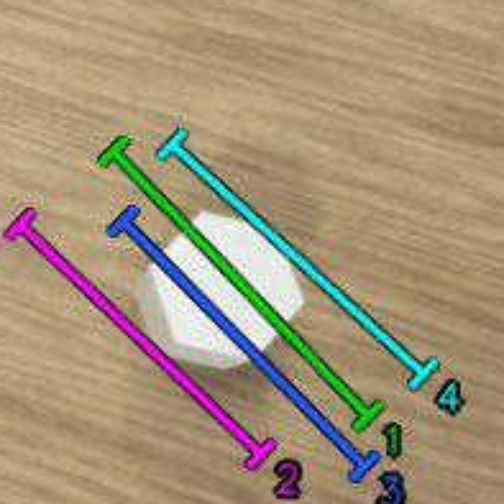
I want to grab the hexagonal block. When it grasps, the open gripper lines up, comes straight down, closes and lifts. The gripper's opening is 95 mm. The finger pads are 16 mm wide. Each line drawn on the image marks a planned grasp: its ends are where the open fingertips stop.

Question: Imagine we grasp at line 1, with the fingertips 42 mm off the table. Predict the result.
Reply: The fingers miss it, and close on air.
